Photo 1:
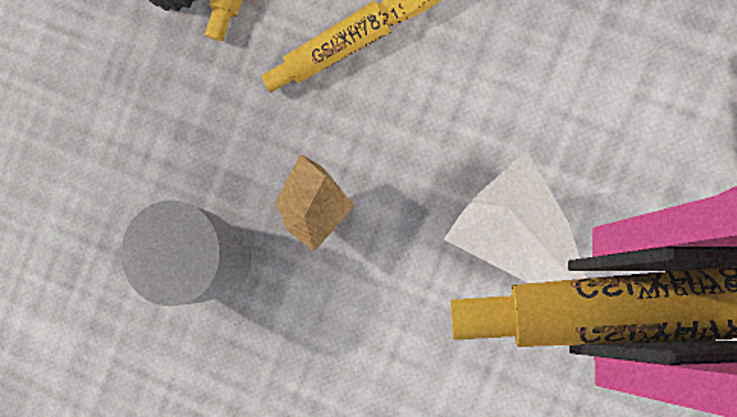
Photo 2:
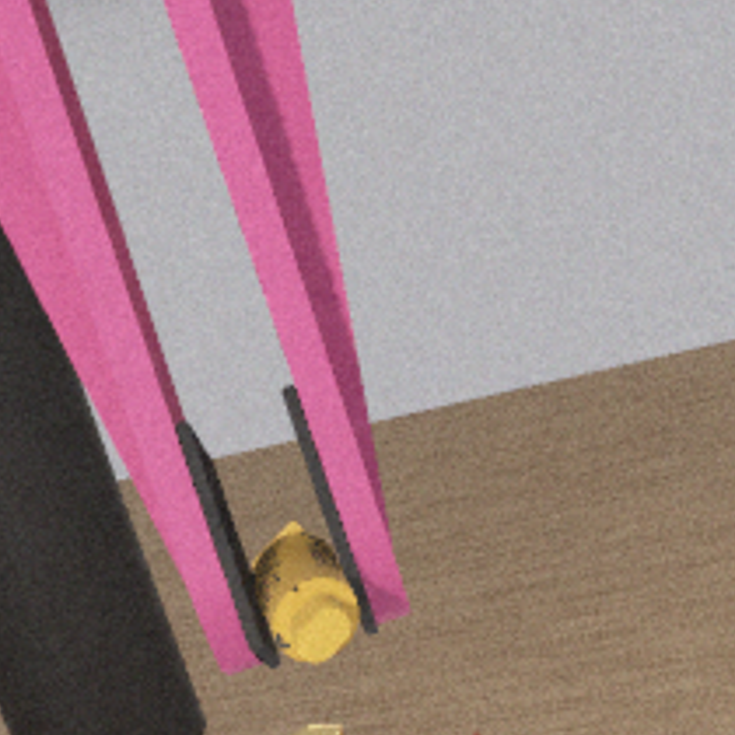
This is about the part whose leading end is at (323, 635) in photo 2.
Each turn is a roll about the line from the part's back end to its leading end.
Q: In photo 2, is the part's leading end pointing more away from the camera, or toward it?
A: Toward
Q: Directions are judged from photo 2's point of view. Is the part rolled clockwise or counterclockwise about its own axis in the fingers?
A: Counterclockwise
